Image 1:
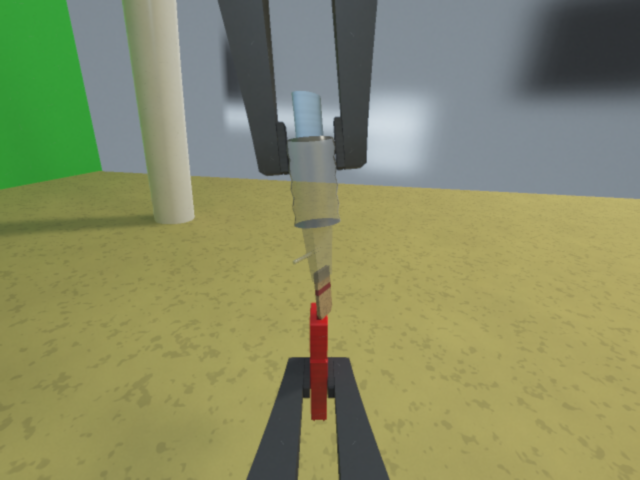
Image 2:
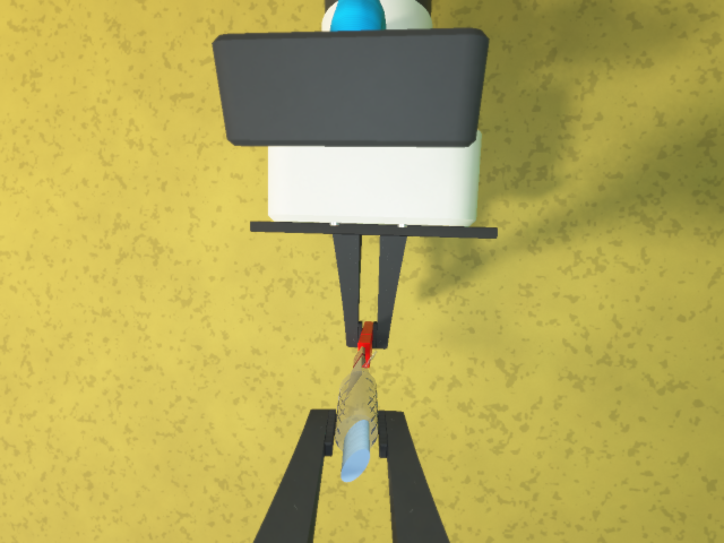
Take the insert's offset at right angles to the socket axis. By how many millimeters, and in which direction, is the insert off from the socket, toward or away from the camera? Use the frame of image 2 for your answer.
1 mm toward the camera

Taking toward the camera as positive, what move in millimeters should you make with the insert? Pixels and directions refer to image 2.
-1 mm

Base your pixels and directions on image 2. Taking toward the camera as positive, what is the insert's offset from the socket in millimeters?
1 mm

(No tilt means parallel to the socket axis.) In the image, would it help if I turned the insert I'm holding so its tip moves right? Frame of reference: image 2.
Yes

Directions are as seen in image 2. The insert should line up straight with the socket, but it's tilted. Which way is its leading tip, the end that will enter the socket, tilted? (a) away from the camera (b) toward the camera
b

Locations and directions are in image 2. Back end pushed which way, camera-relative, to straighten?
Toward the camera.

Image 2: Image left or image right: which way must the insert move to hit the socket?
Image right

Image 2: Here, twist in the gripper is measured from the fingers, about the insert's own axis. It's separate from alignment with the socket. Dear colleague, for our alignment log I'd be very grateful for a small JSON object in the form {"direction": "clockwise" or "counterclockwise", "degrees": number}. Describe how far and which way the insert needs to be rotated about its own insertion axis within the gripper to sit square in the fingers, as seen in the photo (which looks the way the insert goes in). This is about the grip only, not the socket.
{"direction": "counterclockwise", "degrees": 31}

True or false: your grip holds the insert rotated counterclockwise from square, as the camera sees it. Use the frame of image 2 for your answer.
False

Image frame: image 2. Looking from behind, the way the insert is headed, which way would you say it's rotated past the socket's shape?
Clockwise.

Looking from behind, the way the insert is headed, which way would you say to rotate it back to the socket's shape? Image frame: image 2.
Counterclockwise.

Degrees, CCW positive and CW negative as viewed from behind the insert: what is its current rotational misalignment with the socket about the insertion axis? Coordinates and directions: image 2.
-31°
